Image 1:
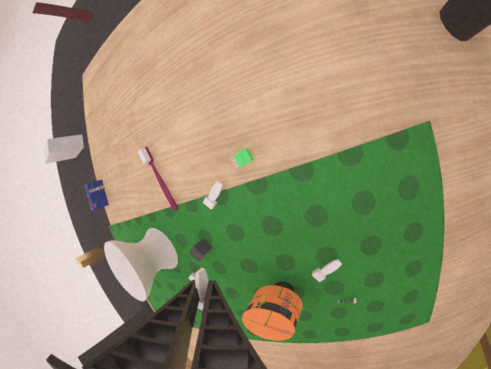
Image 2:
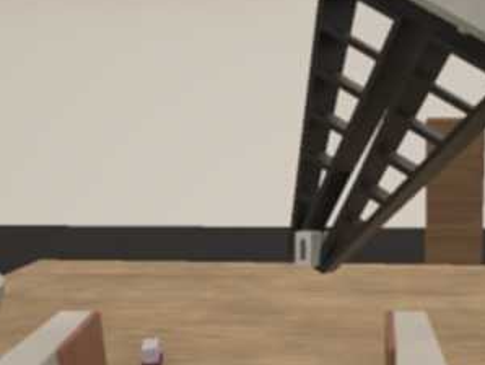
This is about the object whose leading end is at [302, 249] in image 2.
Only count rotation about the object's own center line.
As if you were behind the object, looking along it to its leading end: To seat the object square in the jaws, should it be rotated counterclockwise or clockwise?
counterclockwise
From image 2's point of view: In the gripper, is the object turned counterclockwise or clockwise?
counterclockwise
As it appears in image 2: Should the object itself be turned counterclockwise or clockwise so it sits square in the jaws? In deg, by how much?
clockwise, 28 degrees
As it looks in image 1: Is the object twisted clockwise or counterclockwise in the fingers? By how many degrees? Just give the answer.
clockwise, 28 degrees
